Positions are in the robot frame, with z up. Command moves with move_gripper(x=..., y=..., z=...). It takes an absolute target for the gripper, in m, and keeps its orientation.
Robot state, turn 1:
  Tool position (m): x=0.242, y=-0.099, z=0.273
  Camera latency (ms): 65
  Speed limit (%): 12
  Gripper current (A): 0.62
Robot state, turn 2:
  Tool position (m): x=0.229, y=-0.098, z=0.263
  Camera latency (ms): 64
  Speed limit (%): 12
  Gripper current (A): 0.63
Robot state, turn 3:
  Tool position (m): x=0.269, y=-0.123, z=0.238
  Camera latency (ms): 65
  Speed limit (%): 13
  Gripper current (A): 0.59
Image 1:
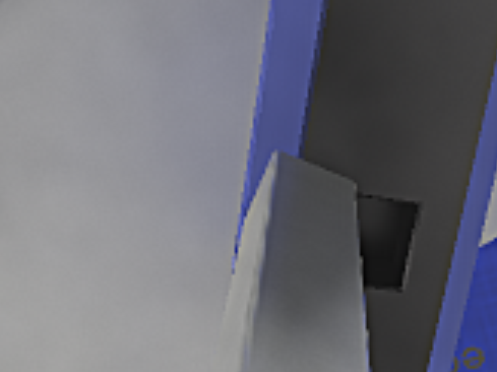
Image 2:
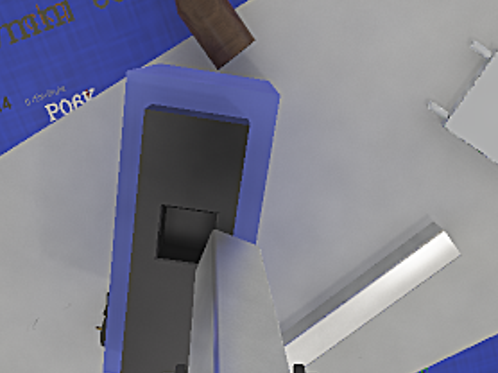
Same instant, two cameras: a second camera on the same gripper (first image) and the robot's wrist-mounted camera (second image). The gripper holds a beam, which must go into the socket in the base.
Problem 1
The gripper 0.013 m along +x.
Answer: move_gripper(x=0.282, y=-0.123, z=0.238)

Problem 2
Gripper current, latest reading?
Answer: 0.59 A
